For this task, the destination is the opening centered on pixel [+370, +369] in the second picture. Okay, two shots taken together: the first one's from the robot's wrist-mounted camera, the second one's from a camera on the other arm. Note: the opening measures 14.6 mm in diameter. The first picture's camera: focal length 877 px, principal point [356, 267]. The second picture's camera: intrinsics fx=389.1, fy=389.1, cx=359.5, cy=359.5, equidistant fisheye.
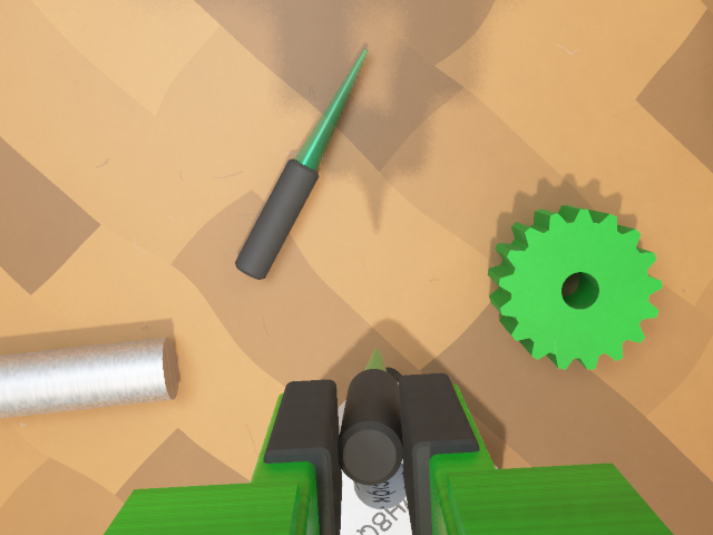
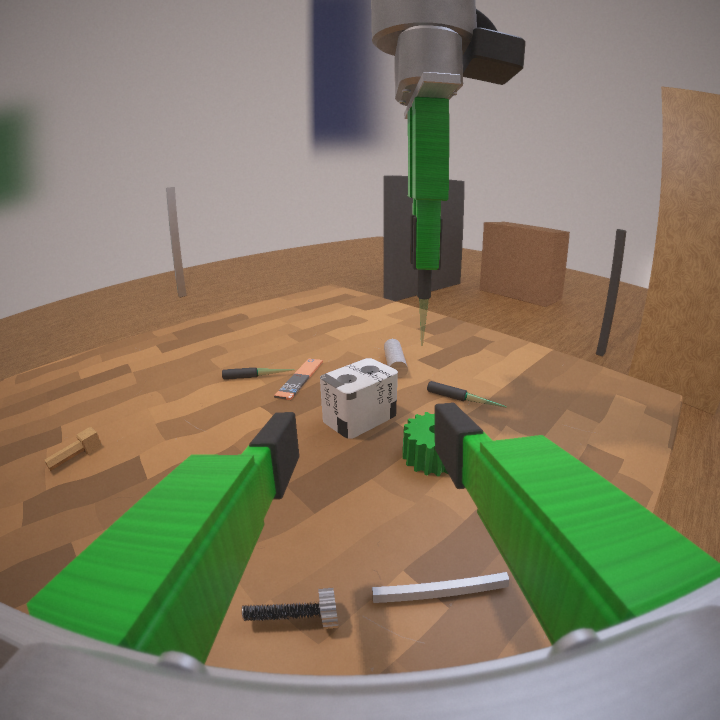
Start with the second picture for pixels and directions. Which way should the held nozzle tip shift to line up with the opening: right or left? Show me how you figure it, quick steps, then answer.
Tip at [421, 345], opening at [370, 369]
Gap along the axis ≈ 19.9 mm
Pushed straight in, it lands at [420, 369]
Its miss has a component of 50.5 px right
Scale that way ≈ 1.31 px/mm
Offset = 50.5 / 1.31 = 38.5 mm
So: left

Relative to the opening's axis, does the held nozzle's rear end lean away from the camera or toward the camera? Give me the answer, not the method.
away
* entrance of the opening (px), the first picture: [381, 482]
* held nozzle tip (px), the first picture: [377, 351]
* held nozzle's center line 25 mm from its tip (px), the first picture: [375, 378]
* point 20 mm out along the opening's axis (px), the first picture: [383, 513]
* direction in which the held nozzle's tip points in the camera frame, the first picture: [0.04, -0.12, 0.99]
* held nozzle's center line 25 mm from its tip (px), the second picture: [423, 313]
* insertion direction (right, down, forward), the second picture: [0.01, 0.91, 0.42]
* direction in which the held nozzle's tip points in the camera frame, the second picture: [0.01, 0.92, 0.39]
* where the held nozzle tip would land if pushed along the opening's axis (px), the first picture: [376, 334]

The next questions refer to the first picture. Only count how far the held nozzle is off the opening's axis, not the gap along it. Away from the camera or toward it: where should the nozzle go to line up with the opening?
Away from it
